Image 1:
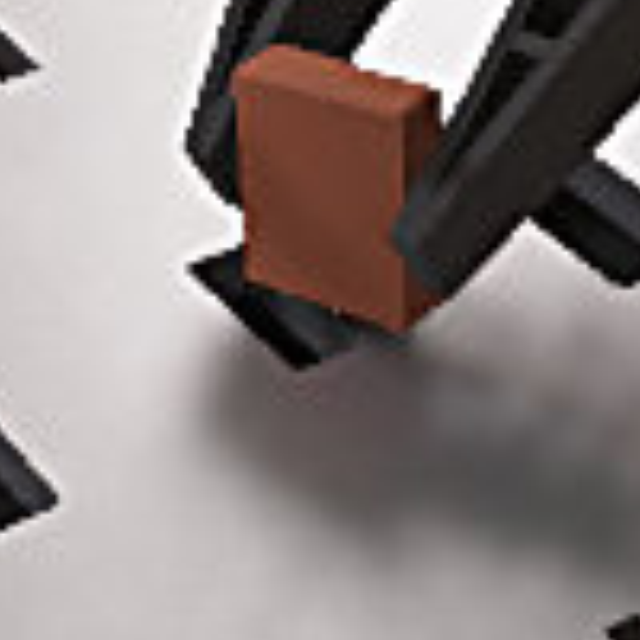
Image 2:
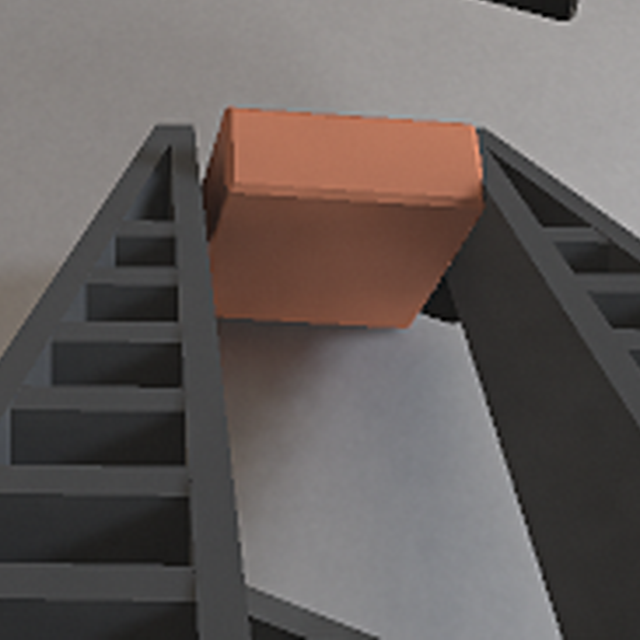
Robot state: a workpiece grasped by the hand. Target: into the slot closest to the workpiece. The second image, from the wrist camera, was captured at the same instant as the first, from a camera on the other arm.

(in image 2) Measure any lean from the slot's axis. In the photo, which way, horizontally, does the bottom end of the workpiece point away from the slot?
Left
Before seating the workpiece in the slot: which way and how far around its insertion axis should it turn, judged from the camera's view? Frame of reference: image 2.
clockwise 20°
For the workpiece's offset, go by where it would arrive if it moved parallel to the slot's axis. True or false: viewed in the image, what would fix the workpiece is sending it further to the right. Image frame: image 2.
True
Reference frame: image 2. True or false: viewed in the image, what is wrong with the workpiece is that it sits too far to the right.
False
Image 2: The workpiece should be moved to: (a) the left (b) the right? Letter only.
b
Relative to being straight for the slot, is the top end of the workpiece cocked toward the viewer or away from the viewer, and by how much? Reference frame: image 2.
Toward the viewer, 2°
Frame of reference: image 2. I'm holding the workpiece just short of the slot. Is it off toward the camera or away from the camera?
It's off toward the camera.
